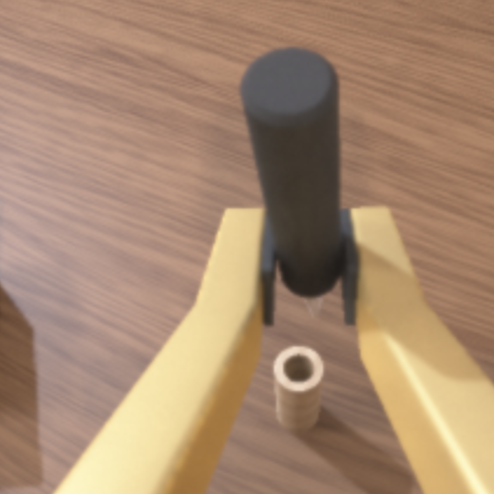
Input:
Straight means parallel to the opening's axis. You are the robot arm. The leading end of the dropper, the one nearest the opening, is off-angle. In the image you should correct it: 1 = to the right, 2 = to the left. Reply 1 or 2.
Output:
2

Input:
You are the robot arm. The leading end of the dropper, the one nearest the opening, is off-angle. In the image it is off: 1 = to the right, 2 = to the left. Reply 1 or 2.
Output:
1

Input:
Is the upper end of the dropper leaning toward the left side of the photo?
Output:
Yes

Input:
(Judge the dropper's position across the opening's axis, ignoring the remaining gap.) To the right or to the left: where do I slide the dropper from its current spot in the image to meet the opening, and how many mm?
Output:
To the left, 3.2 mm

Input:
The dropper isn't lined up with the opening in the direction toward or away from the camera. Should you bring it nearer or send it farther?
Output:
Nearer

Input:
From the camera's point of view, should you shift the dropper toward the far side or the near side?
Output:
The near side

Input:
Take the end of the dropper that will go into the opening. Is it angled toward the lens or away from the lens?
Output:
Away from the lens

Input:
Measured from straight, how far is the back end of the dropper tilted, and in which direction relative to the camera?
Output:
10°, toward the camera
